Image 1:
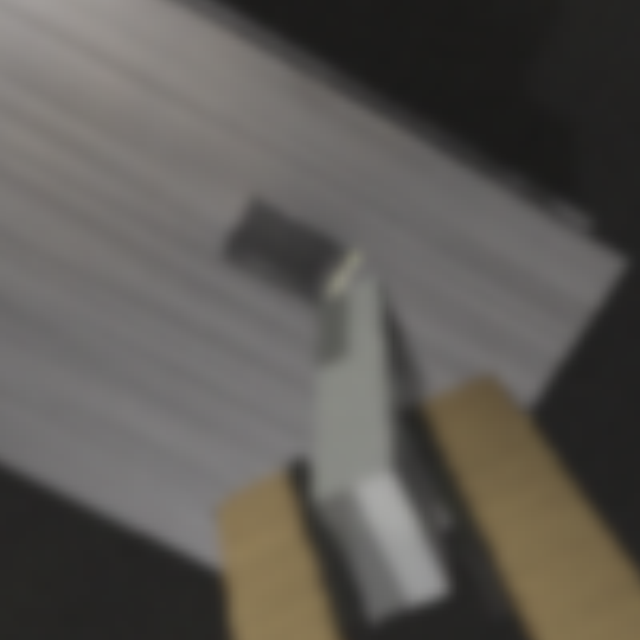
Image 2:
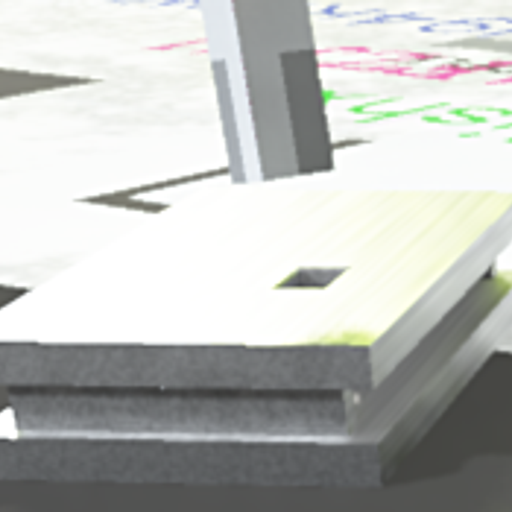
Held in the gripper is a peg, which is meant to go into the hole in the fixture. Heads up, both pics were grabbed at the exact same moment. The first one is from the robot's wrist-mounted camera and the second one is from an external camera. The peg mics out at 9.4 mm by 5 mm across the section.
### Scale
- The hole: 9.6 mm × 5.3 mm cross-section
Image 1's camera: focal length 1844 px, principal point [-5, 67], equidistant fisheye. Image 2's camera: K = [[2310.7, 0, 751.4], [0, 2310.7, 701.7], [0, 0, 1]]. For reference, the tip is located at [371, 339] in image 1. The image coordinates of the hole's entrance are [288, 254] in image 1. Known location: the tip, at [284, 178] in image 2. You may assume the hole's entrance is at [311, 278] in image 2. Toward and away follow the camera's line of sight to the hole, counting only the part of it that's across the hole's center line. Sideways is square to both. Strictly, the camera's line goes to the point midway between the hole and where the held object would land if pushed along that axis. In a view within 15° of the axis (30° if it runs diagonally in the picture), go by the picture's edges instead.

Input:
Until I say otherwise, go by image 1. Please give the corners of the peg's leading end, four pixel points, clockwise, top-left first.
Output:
[316, 300], [377, 275], [425, 378], [364, 402]

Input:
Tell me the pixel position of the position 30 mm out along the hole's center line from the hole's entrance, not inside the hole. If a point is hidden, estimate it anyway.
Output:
[356, 412]

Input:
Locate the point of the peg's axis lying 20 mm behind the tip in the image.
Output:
[378, 467]

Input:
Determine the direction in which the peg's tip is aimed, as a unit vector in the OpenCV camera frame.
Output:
[0.16, -0.29, 0.94]

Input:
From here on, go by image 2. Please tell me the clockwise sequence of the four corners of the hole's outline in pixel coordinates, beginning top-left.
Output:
[272, 288], [300, 267], [348, 267], [322, 289]

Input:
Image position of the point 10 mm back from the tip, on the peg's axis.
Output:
[266, 75]

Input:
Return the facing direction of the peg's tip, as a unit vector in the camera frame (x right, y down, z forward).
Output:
[0.12, 0.95, 0.28]

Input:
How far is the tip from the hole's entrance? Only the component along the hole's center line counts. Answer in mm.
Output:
11.5 mm

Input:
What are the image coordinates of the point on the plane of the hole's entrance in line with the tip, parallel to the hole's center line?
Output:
[295, 290]

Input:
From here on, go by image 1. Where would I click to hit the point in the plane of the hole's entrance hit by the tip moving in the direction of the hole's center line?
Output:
[344, 285]

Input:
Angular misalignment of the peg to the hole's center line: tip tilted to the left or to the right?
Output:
Right

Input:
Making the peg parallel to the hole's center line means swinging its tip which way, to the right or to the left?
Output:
Left

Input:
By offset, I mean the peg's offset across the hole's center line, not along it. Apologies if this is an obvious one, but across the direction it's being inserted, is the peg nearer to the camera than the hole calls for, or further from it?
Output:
further

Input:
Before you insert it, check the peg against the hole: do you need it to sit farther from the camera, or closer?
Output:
Closer

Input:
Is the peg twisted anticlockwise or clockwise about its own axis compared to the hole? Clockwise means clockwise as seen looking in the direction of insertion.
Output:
Clockwise

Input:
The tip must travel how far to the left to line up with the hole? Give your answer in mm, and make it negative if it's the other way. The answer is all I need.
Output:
3.0

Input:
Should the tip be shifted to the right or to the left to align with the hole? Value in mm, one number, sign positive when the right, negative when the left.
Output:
-3.0

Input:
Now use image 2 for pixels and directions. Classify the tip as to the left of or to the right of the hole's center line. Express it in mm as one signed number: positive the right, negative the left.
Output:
-1.7

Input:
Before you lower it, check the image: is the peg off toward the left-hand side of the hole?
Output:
Yes
